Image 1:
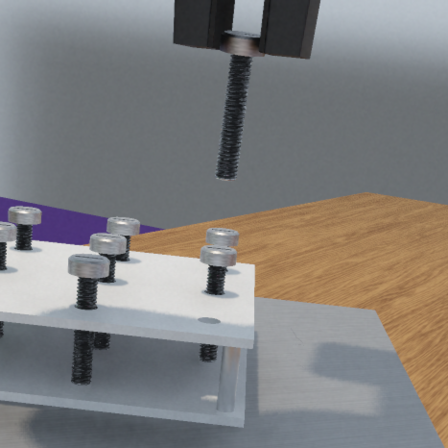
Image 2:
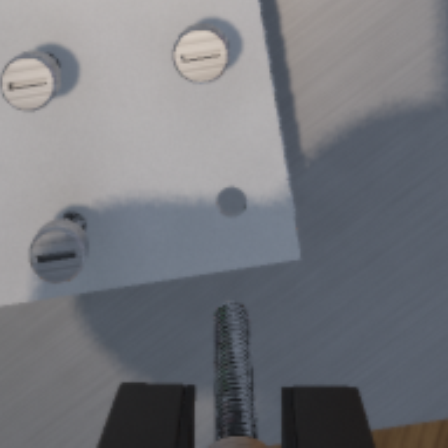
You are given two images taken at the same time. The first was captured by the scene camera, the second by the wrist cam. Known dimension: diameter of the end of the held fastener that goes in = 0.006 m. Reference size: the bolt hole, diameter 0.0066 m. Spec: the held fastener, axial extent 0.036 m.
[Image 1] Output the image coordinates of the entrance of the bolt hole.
(209, 320)
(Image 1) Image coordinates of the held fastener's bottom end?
(225, 178)
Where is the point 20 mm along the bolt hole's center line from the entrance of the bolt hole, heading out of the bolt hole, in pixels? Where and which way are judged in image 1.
(216, 250)
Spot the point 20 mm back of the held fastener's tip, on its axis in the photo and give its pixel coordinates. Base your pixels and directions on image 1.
(235, 101)
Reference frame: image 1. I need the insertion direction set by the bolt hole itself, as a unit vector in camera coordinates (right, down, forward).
[-0.10, 0.95, 0.28]
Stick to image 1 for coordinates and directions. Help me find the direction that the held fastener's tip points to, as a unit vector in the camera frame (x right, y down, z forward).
[-0.12, 0.90, 0.42]
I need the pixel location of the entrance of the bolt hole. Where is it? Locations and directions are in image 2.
(231, 202)
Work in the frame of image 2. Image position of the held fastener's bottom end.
(231, 316)
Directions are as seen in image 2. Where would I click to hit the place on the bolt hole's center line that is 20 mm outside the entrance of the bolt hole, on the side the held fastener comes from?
(228, 242)
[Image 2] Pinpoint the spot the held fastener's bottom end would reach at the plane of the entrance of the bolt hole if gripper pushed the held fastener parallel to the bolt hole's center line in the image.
(236, 219)
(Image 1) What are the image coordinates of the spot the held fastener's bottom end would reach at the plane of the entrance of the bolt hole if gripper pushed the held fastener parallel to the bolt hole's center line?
(210, 324)
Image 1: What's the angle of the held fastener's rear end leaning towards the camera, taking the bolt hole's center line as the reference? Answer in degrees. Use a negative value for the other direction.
+8
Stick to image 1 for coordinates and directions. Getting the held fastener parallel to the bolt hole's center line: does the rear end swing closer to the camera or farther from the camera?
farther
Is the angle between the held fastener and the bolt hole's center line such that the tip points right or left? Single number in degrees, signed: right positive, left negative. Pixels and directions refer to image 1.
-1
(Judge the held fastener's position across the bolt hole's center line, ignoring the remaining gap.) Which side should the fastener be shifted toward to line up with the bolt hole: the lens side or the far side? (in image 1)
the far side
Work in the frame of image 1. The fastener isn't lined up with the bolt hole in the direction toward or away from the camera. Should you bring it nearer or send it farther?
Farther
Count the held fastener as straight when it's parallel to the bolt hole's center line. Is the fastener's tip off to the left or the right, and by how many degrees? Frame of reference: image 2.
The left, 3°
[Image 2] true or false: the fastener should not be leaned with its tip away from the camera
false
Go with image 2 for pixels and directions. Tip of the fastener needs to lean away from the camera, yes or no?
Yes
